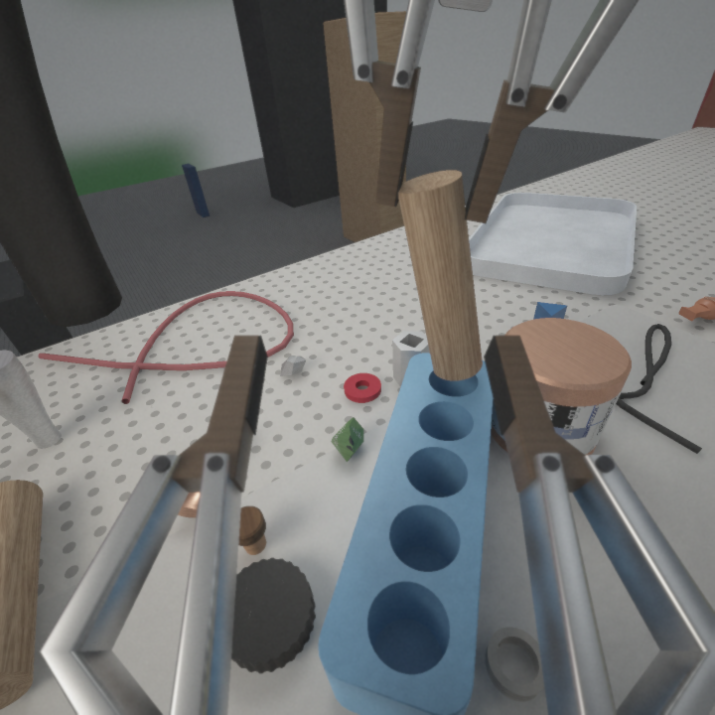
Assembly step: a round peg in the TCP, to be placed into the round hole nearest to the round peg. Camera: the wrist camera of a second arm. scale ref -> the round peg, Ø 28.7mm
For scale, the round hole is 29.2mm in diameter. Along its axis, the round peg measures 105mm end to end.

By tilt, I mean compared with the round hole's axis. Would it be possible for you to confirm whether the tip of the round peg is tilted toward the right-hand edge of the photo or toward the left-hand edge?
It is tilted toward the right-hand edge.
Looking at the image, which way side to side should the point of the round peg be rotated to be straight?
Left
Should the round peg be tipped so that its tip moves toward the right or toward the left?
Its tip should move toward the left.
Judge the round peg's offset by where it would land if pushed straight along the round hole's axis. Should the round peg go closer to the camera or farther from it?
Closer
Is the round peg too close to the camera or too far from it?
Too far
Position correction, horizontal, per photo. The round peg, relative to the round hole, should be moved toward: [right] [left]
Left
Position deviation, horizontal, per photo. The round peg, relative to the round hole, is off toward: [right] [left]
Right
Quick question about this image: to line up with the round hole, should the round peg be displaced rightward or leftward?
It should be displaced leftward.
